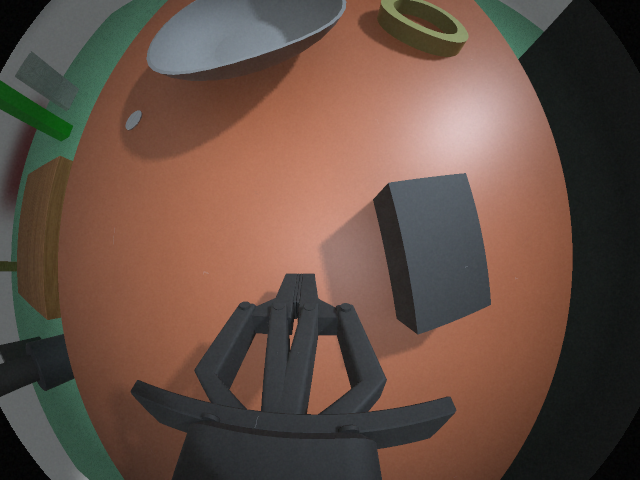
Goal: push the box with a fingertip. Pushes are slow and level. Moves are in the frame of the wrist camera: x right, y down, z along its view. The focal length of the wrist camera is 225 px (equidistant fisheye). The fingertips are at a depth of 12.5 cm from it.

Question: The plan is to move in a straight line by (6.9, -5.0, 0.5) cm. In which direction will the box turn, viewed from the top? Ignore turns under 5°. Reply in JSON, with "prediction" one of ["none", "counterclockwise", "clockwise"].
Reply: {"prediction": "clockwise"}
